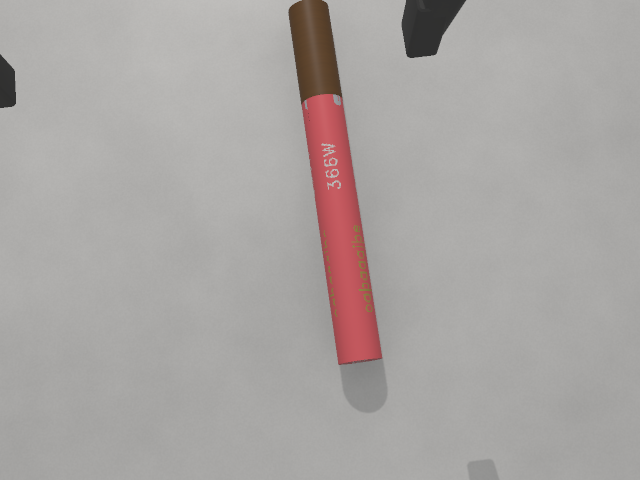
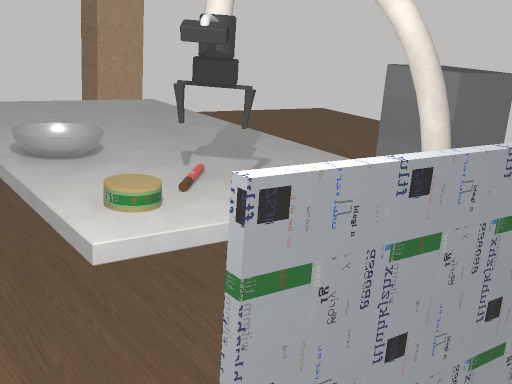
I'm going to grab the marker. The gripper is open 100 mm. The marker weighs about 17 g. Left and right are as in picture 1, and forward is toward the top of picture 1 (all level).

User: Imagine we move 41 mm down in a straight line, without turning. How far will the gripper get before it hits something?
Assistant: All the way
